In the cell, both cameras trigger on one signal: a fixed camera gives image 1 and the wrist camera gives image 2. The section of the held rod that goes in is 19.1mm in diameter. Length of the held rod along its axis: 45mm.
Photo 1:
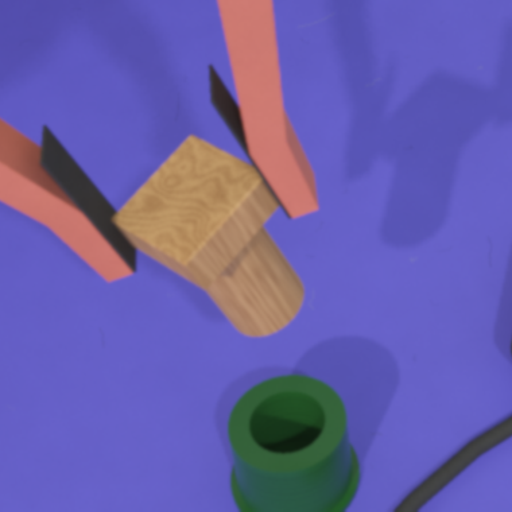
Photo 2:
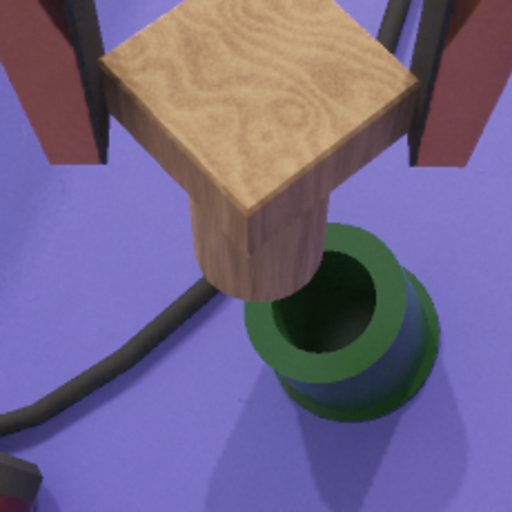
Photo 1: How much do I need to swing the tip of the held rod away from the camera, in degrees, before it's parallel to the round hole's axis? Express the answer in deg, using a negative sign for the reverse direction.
-4
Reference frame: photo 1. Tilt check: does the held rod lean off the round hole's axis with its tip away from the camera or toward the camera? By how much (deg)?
away, 4 degrees
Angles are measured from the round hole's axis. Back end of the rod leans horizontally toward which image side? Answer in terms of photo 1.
Left
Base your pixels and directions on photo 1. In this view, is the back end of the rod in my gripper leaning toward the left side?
Yes
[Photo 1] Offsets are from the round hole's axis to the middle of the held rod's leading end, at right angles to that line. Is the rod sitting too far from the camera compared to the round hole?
Yes
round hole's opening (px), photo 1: (287, 421)
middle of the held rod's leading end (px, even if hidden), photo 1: (270, 306)
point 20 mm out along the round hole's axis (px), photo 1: (279, 371)
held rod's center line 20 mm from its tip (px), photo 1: (235, 259)
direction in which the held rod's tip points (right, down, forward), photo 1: [0.31, 0.64, 0.70]
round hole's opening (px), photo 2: (323, 301)
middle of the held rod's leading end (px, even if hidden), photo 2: (258, 248)
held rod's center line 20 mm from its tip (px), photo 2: (258, 180)
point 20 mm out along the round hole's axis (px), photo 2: (292, 264)
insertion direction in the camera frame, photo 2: [0.28, 0.27, 0.92]
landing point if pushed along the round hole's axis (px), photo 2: (324, 324)
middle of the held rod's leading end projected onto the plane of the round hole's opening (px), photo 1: (285, 408)
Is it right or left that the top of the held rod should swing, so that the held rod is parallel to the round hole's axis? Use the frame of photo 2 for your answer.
left
